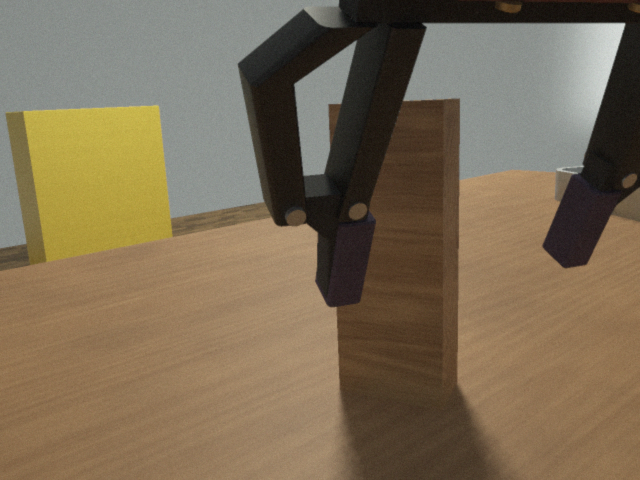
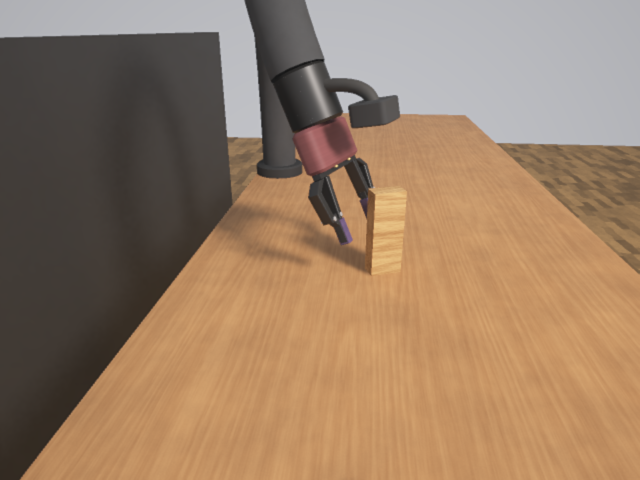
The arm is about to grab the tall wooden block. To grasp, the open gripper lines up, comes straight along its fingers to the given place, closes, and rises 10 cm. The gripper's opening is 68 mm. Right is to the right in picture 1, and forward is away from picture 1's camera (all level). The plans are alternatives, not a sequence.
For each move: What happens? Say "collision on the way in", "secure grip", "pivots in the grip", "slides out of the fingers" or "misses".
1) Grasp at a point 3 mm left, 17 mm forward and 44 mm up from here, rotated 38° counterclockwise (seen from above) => secure grip
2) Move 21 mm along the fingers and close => slides out of the fingers
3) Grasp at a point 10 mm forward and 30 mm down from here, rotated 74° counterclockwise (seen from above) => slides out of the fingers
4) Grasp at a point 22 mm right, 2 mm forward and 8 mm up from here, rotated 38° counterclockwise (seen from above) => misses
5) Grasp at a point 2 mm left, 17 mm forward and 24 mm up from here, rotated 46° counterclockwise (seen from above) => secure grip
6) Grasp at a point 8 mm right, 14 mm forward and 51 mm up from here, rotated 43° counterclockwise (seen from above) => misses
